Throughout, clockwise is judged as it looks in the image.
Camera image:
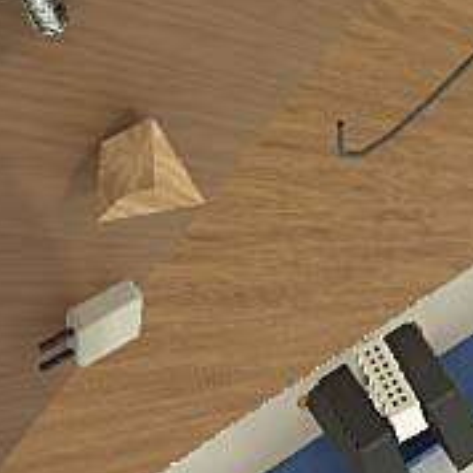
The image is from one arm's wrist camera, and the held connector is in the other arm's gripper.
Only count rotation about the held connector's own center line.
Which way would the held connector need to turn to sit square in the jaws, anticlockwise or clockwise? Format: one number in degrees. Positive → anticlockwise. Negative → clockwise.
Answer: 5
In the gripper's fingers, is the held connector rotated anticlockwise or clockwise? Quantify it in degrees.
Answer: 5 deg clockwise
